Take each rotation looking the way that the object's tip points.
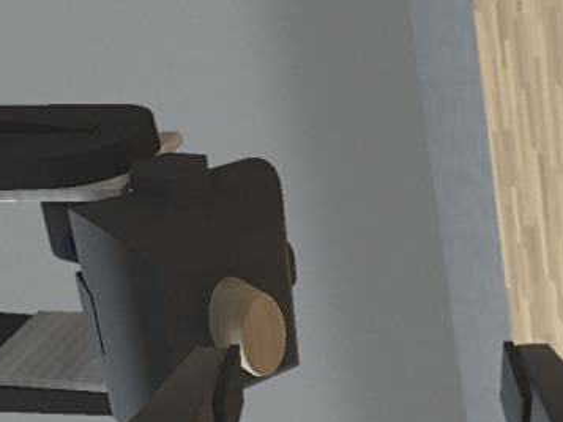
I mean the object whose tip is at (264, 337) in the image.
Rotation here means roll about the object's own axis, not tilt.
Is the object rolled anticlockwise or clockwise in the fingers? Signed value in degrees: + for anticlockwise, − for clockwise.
6
